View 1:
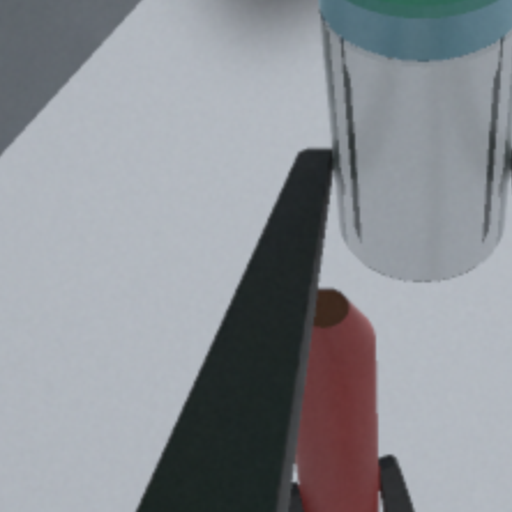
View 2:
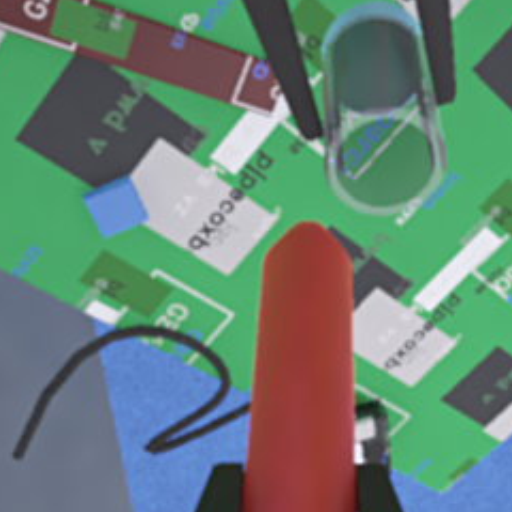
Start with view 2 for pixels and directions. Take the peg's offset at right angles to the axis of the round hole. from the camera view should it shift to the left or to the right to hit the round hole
to the right

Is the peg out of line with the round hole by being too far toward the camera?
No

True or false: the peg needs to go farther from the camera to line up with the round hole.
False

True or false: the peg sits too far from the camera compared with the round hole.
True
